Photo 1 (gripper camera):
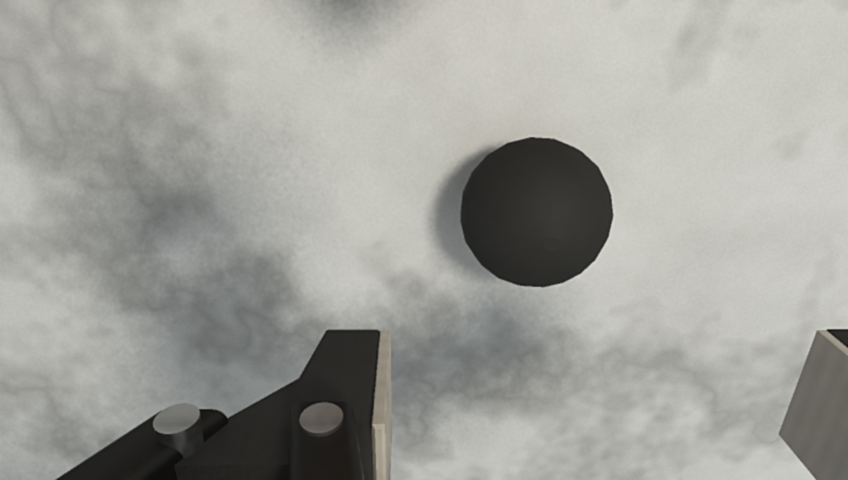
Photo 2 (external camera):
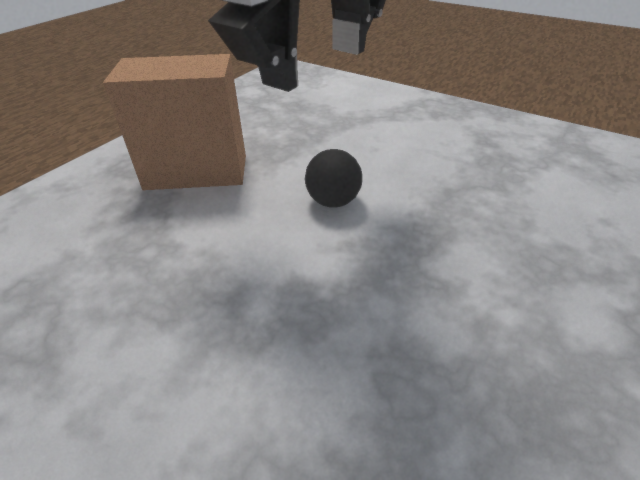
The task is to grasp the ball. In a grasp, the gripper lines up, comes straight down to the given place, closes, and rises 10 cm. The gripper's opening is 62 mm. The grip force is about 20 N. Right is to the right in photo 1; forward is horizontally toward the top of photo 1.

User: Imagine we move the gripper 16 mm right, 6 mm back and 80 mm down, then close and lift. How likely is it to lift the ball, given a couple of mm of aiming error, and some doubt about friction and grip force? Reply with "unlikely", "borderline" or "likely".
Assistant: borderline
